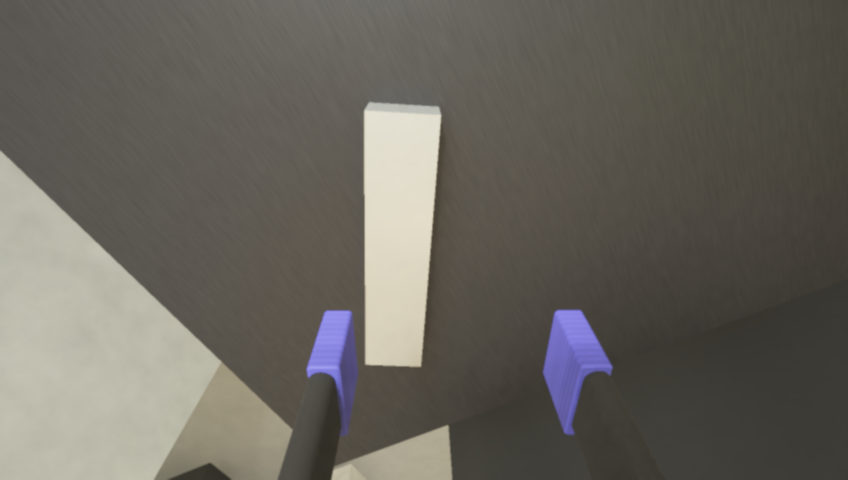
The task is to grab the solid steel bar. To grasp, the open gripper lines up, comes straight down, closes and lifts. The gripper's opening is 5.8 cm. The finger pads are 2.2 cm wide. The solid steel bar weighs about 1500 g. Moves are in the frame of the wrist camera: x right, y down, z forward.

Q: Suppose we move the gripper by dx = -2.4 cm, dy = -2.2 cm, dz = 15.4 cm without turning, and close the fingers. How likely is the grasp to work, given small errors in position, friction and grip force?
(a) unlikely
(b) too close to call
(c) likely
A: b
